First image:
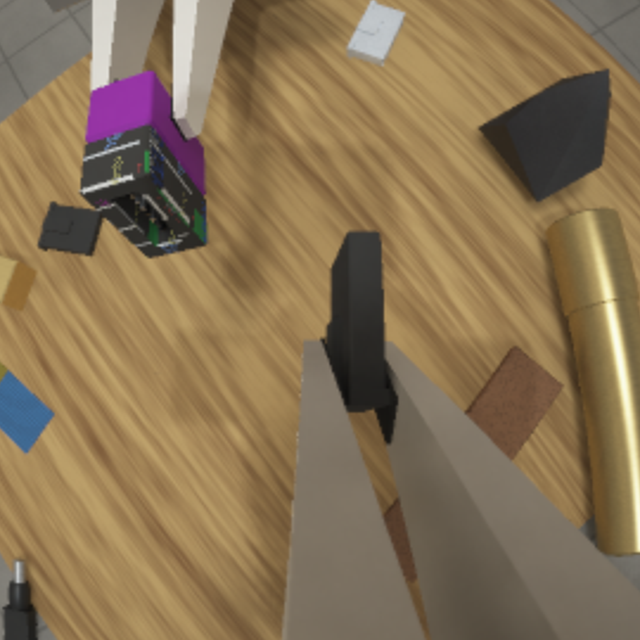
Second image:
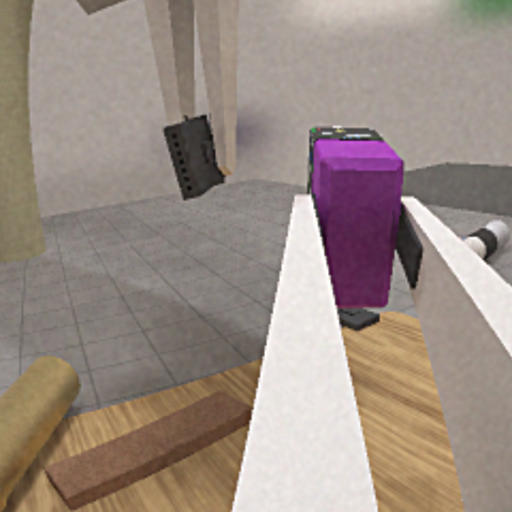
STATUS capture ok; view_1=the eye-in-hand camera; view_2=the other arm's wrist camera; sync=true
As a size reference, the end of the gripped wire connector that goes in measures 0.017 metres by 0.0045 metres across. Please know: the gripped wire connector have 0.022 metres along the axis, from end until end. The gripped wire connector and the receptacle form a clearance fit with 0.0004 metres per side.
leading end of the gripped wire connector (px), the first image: x=353, y=251
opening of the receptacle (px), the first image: x=148, y=221
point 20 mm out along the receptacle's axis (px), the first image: x=147, y=332
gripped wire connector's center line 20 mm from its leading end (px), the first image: x=356, y=392
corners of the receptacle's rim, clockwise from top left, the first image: x=108, y=199, x=137, y=191, x=182, y=241, x=156, y=247
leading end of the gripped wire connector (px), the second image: x=181, y=162
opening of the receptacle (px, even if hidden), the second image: x=339, y=190
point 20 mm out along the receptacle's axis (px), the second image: x=328, y=163
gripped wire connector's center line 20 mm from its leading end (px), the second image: x=204, y=151
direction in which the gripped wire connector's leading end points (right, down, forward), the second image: [-0.20, 0.15, -0.97]
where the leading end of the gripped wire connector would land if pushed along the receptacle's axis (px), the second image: x=169, y=180
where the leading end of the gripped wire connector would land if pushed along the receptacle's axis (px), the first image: x=339, y=172

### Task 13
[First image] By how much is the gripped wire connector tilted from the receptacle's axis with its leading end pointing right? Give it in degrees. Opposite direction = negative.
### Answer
5

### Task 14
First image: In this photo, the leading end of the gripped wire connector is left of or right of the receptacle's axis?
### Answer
right

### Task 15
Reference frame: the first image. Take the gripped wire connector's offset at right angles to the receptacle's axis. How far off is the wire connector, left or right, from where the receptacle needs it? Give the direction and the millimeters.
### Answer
31 mm right

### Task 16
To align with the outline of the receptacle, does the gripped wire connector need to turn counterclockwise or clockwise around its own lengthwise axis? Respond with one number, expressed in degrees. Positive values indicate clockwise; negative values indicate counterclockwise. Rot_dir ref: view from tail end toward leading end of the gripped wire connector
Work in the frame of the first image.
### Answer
-17

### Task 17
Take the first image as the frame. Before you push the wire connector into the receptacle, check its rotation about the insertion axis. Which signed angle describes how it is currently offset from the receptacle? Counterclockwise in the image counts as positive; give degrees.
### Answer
-17°

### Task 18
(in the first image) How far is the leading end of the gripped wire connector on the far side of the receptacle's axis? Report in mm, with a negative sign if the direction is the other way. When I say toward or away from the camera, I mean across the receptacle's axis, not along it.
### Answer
-10

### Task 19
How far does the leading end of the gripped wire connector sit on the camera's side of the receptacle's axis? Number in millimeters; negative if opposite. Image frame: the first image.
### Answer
10

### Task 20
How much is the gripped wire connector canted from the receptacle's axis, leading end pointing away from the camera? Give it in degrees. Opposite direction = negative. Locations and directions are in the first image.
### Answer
-9

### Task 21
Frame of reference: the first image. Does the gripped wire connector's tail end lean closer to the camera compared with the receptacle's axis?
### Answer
no

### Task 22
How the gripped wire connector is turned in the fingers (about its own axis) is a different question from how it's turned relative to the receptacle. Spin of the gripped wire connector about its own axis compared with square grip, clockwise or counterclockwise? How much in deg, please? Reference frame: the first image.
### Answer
0°

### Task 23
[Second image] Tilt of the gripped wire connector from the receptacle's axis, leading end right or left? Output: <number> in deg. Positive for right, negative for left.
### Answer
-8

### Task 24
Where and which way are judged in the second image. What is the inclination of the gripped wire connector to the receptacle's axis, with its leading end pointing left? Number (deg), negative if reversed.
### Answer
8
